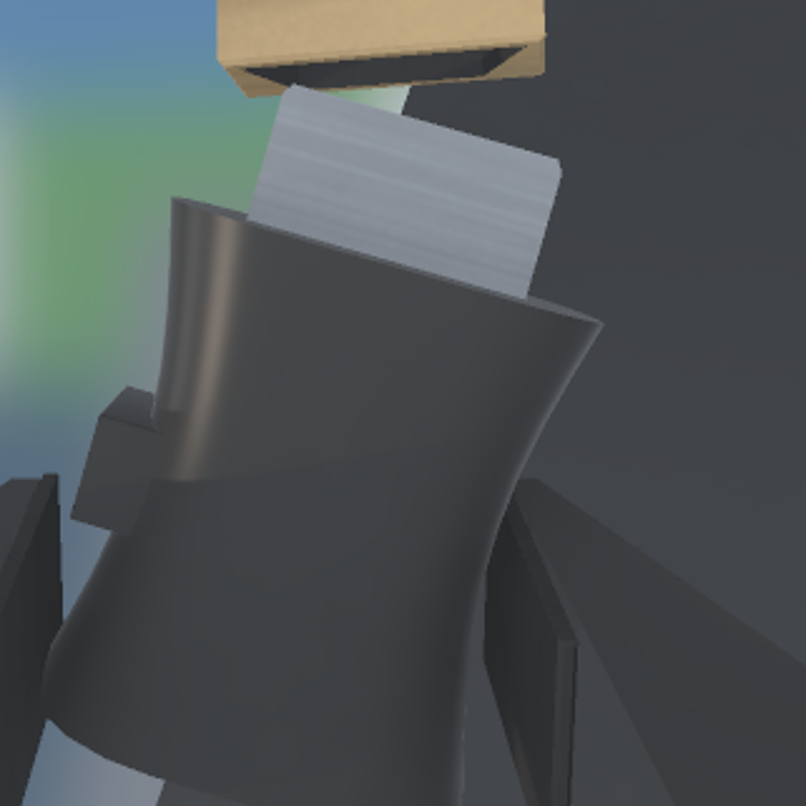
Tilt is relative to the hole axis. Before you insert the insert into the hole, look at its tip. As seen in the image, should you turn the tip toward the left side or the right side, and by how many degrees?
The left side, 18 degrees

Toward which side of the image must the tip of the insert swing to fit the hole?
Left

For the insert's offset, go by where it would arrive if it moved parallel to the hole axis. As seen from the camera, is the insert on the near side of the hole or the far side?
near

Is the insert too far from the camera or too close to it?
Too close to the camera, by 1.1 mm.

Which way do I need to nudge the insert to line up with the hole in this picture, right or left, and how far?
Left, 2.7 mm

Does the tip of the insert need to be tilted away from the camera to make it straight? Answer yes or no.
yes

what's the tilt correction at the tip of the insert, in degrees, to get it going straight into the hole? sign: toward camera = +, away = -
-11°
